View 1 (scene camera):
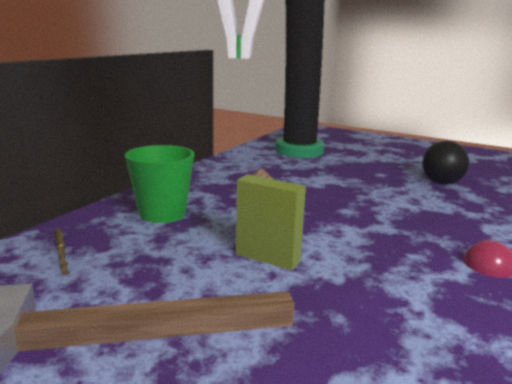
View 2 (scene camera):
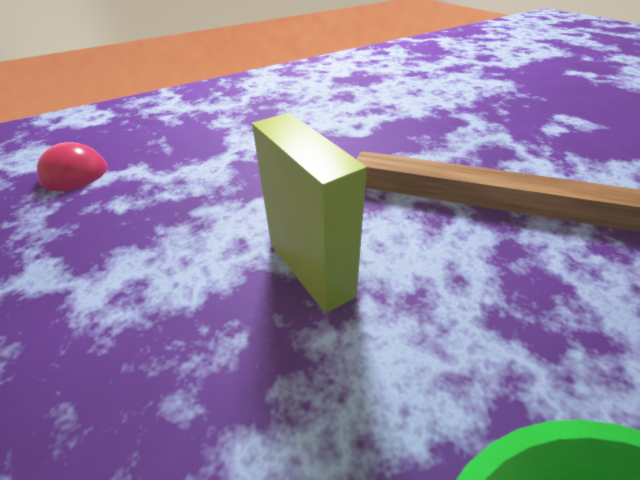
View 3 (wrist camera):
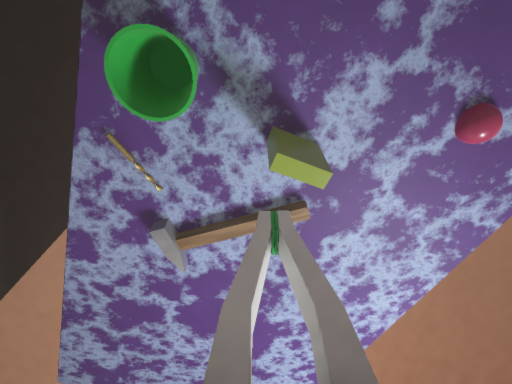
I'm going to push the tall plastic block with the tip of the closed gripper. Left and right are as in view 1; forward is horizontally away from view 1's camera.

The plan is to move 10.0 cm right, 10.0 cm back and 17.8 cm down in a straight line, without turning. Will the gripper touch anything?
No.
